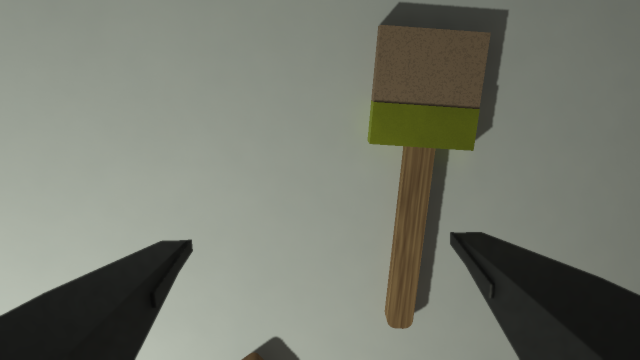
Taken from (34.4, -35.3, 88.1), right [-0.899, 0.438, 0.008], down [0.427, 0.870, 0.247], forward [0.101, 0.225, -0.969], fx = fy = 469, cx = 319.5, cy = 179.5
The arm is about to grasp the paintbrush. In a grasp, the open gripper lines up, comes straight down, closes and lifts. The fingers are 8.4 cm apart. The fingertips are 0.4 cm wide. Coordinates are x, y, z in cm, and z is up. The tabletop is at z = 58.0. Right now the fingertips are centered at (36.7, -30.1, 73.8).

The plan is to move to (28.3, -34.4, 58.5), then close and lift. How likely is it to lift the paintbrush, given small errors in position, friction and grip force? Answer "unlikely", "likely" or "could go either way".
unlikely

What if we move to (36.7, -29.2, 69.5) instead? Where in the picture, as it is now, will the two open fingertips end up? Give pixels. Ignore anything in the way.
(228, 222) and (429, 217)

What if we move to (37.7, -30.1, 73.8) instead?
(168, 256) and (424, 249)
